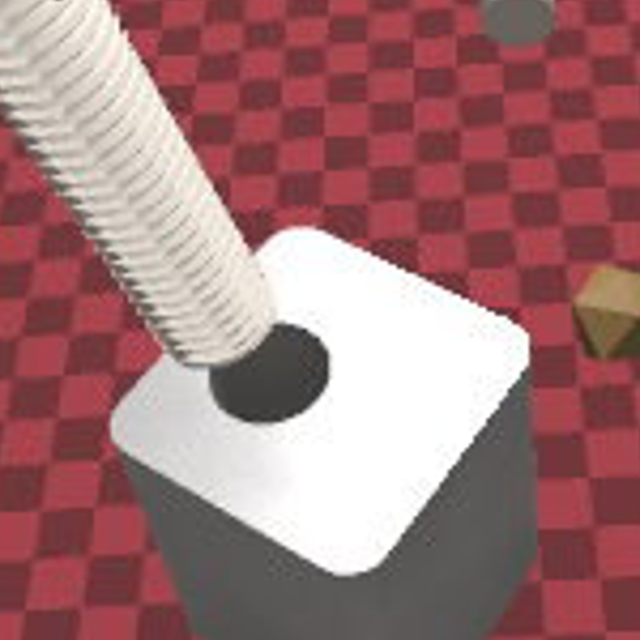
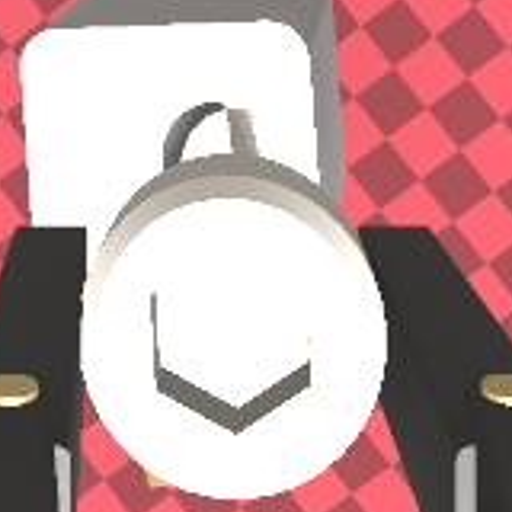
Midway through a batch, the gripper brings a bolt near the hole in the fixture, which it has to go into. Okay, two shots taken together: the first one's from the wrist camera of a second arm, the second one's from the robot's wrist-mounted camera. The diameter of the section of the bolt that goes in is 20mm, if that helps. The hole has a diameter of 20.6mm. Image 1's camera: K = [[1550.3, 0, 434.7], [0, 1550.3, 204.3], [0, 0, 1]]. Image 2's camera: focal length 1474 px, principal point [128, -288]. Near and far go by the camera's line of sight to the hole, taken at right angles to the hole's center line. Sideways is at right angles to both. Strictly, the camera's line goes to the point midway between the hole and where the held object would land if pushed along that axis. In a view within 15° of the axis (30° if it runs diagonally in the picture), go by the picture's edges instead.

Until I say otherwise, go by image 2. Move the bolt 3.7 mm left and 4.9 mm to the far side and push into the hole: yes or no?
No. Swing the bolt's back end 2.8 degrees left and 10.0 degrees to the far side, pivoting on its tip. Then make that move, and push it straight in.
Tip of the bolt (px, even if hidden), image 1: [220, 320]
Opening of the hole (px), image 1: [269, 372]
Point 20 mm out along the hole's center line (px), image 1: [250, 298]
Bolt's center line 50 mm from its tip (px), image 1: [91, 117]
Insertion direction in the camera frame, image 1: [0.07, 0.66, 0.75]
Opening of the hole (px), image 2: [218, 158]
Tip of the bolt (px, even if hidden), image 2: [238, 165]
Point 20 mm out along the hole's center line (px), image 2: [201, 193]
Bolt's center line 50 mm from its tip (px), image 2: [235, 222]
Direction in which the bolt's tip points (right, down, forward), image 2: [0.08, 0.14, 0.99]
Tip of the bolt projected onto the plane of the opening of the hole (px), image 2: [247, 143]
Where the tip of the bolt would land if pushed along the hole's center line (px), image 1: [233, 369]
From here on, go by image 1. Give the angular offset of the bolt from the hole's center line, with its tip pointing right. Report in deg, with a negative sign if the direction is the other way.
10.4
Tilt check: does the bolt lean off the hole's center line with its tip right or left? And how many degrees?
Right, 10.4 degrees
